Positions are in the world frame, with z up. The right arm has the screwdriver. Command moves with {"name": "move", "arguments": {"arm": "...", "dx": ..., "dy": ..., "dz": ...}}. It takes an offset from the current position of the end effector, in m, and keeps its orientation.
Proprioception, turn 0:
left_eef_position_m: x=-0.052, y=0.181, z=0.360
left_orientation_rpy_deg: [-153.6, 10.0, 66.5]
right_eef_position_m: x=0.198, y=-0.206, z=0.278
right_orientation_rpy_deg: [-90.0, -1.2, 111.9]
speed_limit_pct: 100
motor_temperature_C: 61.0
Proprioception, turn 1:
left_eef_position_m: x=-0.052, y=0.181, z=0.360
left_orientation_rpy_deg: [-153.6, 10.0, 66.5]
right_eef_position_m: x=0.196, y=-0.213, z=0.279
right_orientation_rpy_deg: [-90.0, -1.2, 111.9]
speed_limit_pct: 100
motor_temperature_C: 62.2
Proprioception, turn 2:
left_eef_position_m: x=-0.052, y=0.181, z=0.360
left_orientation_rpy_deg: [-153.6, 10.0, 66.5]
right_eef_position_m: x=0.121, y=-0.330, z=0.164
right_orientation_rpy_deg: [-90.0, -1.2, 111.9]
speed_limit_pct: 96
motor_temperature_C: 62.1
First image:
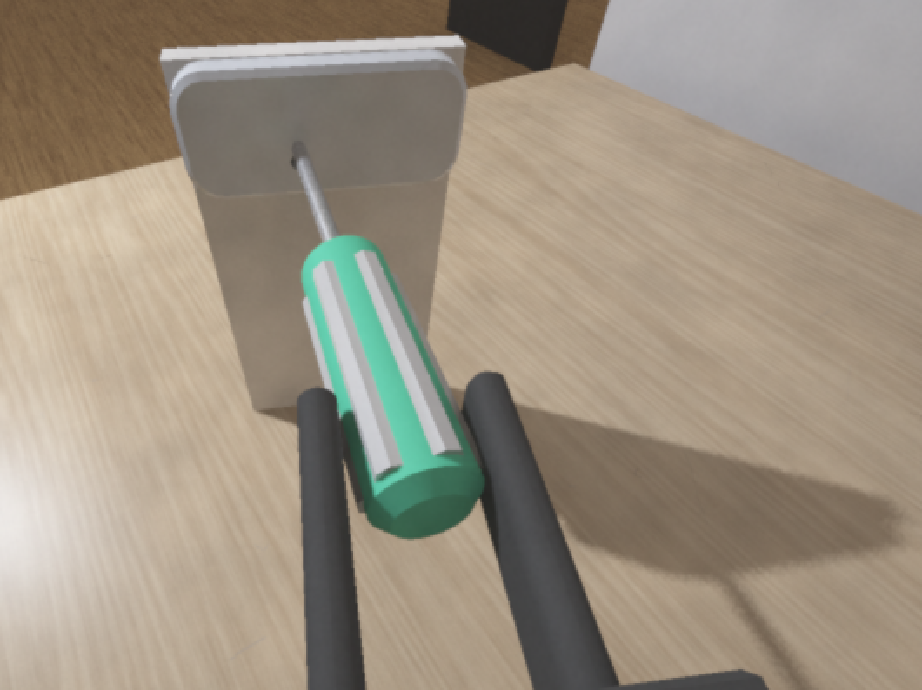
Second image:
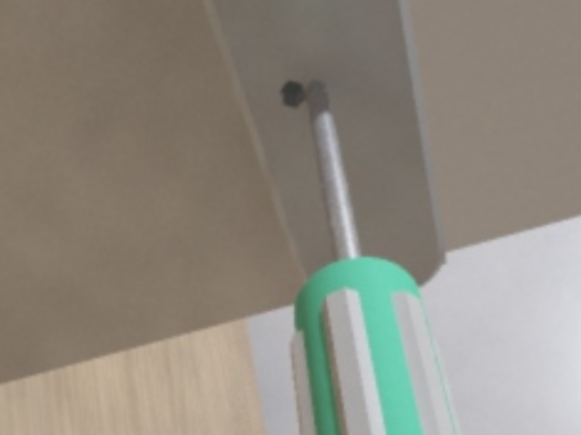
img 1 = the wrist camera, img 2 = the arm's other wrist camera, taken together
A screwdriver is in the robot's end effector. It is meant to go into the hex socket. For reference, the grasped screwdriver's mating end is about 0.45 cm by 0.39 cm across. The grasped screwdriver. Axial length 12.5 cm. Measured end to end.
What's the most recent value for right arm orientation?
[-90.0, -1.2, 111.9]

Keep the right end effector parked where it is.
{"name": "move", "arguments": {"arm": "right", "dx": 0.000, "dy": 0.000, "dz": 0.000}}
